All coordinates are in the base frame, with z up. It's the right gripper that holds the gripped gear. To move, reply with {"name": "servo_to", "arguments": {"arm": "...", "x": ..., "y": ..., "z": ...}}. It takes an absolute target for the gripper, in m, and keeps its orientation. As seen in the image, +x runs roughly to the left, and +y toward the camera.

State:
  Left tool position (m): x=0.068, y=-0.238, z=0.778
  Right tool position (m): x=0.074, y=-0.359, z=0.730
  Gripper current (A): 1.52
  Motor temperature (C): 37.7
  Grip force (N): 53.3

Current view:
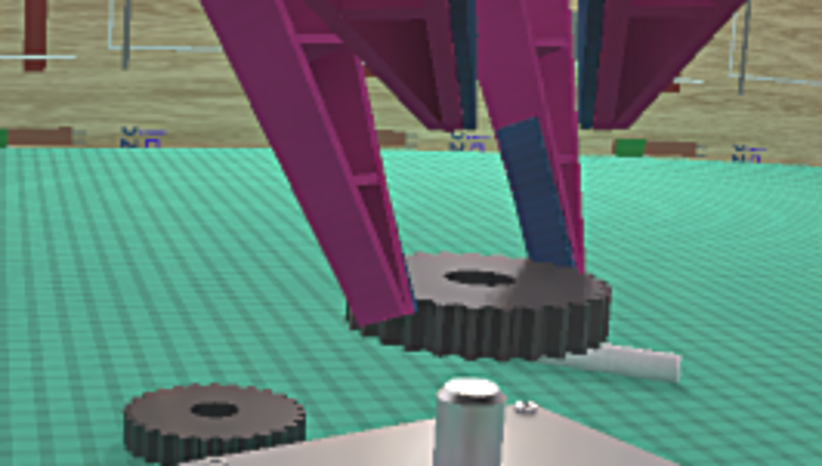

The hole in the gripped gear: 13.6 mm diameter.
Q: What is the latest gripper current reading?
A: 1.52 A
